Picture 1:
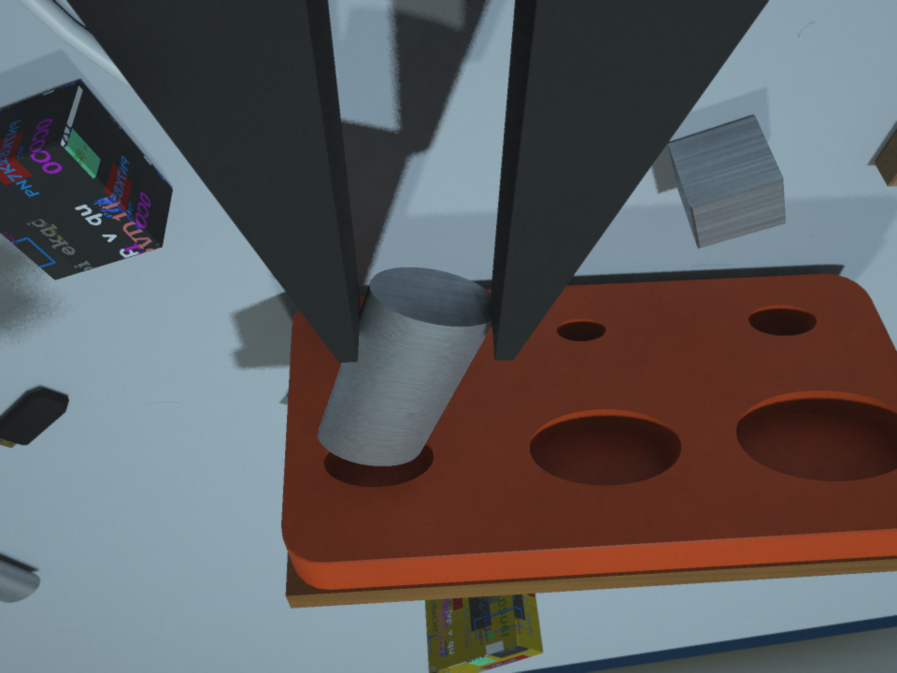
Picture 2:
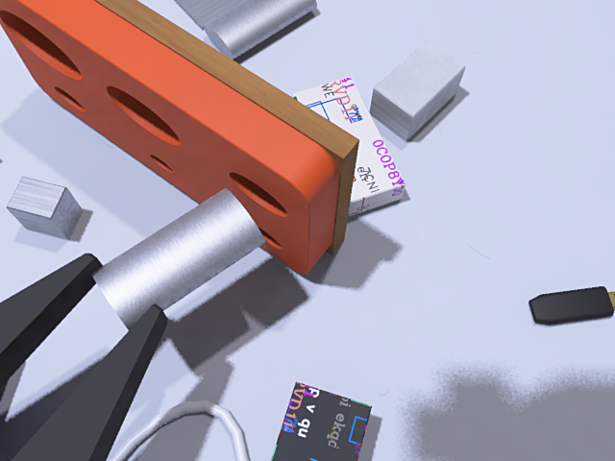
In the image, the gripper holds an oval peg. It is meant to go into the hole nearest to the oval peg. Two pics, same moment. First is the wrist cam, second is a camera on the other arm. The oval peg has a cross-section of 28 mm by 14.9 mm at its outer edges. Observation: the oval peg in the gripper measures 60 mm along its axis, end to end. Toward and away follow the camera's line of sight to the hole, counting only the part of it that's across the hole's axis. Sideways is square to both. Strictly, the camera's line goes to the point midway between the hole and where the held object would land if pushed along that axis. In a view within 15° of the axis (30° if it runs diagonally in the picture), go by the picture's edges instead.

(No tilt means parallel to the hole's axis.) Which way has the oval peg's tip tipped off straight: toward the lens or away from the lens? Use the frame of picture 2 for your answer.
Toward the lens, by 6.2°.
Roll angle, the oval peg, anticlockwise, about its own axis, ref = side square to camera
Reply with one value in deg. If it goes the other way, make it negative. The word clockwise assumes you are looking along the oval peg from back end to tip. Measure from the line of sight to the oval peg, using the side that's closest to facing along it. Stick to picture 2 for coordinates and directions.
21.4
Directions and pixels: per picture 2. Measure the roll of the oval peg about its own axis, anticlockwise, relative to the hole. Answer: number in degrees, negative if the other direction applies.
-2.5
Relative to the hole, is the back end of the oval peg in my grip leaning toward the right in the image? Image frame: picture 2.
No
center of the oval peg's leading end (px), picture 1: (370, 440)
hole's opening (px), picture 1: (378, 458)
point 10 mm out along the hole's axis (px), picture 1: (376, 440)
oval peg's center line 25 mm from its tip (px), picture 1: (393, 388)
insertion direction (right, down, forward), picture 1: [0.00, 0.59, 0.81]
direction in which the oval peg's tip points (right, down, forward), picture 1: [-0.29, 0.58, 0.76]
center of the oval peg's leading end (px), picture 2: (244, 215)
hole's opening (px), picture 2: (258, 194)
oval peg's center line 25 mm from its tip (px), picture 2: (191, 250)
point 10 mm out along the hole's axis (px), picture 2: (242, 212)
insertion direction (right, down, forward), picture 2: [0.60, -0.73, 0.33]
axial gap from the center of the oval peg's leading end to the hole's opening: 10.3 mm
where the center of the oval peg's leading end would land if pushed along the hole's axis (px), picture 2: (261, 196)
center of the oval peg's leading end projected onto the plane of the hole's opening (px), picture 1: (372, 458)
